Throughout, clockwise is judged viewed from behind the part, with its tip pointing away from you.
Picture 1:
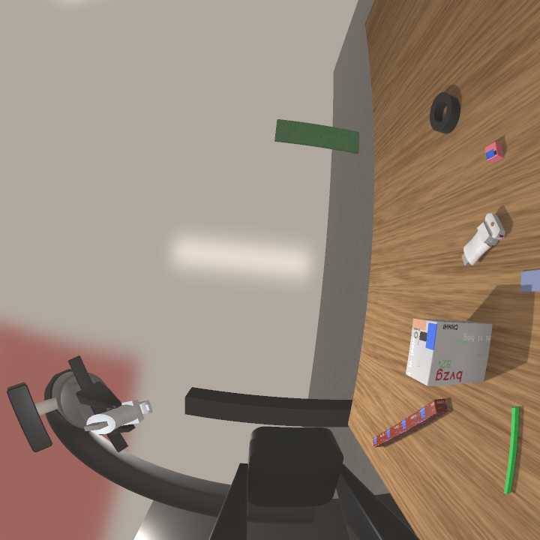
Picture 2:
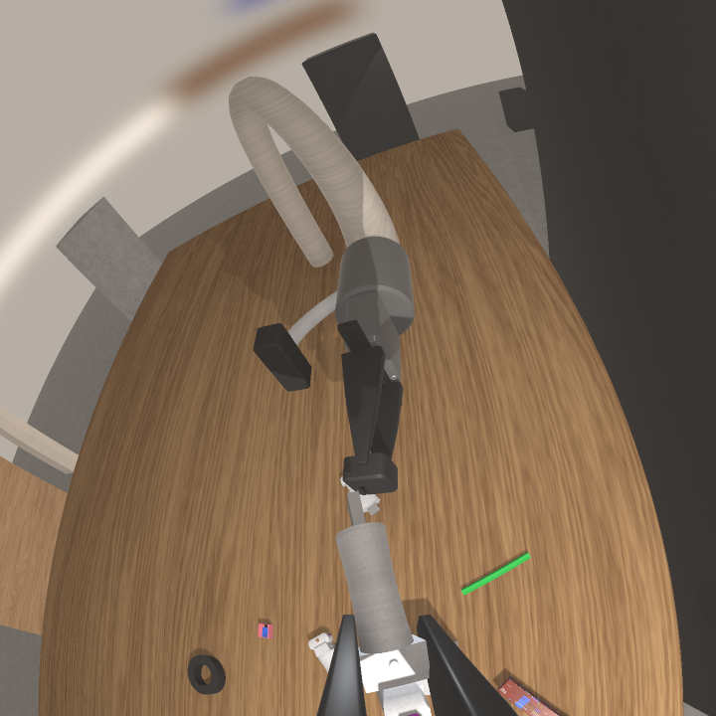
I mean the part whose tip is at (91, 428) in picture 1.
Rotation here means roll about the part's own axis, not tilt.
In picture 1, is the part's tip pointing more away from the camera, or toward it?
toward
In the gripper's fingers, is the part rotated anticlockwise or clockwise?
anticlockwise
